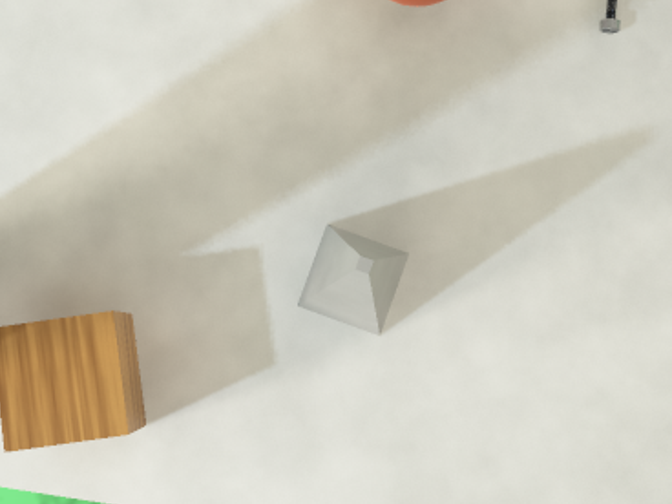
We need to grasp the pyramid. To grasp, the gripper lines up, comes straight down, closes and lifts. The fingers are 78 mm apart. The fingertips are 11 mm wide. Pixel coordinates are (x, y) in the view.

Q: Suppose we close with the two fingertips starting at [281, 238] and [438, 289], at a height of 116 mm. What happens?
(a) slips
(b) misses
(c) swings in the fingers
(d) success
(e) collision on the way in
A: d
